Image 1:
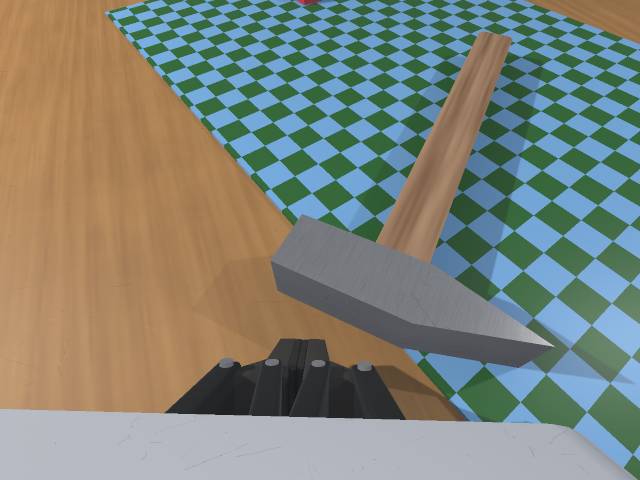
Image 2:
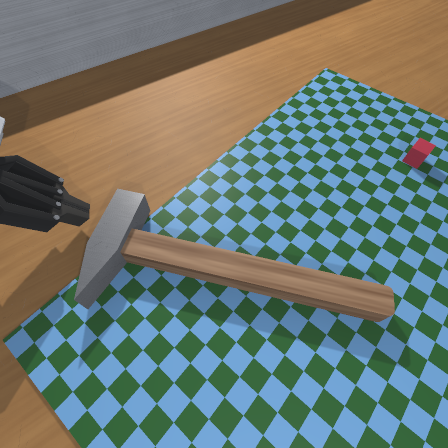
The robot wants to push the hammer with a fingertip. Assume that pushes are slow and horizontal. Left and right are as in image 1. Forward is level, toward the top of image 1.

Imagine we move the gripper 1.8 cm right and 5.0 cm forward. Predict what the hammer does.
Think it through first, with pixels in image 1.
The push goes from (302, 360) to (340, 259).
In image 1, it goes mostly up.
The center of mass is at (390, 263).
The push's line passes left of the center of mass.
Pushing up, left of the center of mass, turns it clockwise.
Answer: It slides, and turns clockwise by about 20° (seen from above).

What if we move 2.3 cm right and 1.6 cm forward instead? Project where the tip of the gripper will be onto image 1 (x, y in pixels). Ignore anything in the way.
(354, 324)

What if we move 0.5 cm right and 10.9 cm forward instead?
(316, 176)
